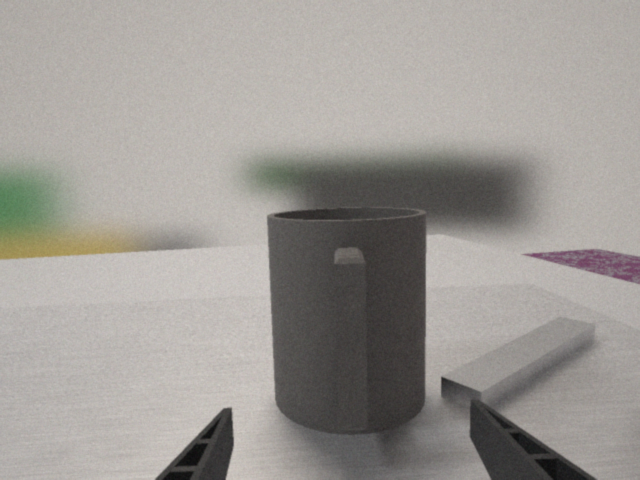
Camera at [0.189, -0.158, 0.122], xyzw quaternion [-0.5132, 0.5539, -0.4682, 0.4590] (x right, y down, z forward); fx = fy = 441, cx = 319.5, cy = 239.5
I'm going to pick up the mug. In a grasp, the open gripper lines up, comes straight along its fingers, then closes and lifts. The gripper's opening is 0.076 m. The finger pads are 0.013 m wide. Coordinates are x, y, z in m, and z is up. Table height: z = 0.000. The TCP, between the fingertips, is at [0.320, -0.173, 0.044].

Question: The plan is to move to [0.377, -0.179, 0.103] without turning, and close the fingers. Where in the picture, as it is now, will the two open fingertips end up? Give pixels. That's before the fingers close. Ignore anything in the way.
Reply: [257, 224] and [434, 219]

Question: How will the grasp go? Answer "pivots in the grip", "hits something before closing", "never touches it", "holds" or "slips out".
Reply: never touches it

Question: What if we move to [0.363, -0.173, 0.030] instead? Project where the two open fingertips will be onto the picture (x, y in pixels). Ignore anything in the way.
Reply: [249, 399] and [429, 393]

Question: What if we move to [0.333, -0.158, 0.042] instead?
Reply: [193, 411] and [411, 404]

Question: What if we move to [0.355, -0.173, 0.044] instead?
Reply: [245, 377] and [436, 371]
